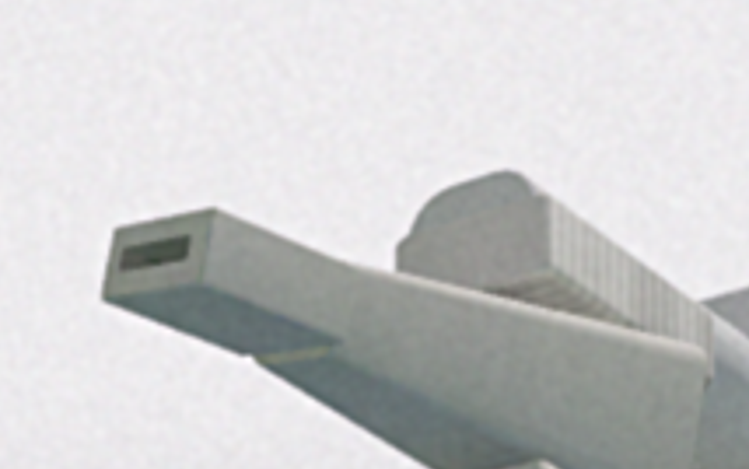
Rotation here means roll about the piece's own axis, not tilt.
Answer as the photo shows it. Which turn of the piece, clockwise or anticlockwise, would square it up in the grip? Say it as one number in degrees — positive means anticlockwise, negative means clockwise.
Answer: +14
